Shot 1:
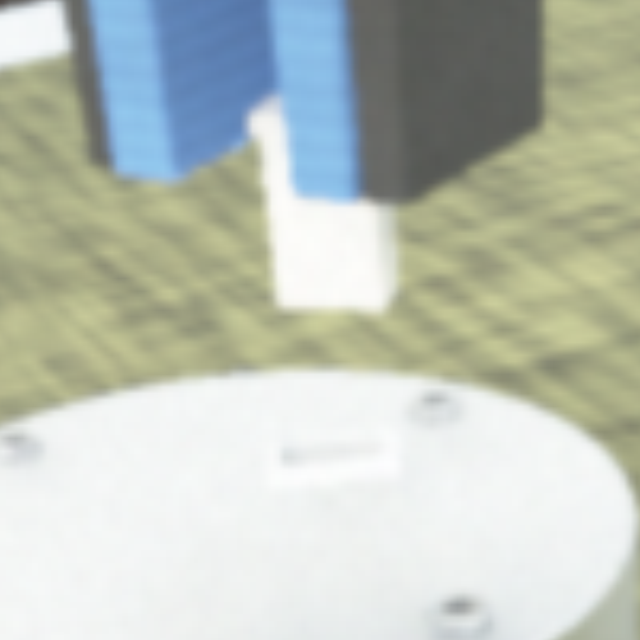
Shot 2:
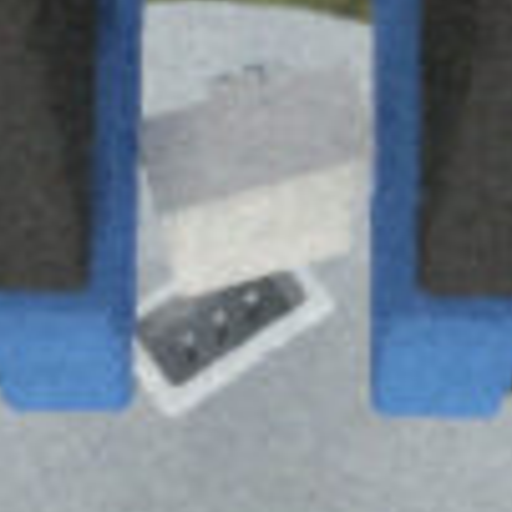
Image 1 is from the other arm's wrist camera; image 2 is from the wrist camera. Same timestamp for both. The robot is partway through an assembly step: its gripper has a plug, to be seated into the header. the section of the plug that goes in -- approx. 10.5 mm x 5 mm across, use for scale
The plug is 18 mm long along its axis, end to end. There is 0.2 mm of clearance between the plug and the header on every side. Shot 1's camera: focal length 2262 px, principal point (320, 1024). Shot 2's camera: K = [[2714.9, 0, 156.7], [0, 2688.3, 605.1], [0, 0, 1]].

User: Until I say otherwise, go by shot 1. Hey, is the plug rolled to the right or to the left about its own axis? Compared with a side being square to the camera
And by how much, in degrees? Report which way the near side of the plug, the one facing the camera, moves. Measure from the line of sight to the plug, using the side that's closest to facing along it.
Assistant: 19.6 deg left
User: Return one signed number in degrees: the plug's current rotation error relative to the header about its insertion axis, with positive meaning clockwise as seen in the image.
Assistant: 18.4
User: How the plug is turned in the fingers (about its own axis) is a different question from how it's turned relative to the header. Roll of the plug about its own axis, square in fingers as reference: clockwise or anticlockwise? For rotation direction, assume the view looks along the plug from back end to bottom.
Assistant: Anticlockwise
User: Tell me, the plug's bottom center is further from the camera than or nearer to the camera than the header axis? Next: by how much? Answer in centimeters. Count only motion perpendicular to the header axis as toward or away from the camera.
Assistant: 0.10 cm nearer
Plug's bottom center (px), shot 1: (339, 299)
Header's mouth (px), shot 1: (333, 452)
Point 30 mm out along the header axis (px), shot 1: (302, 142)
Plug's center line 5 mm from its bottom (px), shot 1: (334, 246)
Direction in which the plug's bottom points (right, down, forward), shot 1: [0.09, 0.79, 0.60]
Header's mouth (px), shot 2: (219, 312)
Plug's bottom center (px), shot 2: (254, 237)
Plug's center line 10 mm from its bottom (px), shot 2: (254, 184)
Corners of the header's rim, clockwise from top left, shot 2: (127, 326), (264, 234), (311, 298), (174, 390)
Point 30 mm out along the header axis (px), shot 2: (215, 166)
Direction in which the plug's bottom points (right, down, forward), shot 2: [0.03, 0.17, 0.99]
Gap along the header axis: 1.55 cm
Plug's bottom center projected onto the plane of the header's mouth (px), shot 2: (253, 306)
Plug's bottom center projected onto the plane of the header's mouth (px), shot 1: (353, 454)
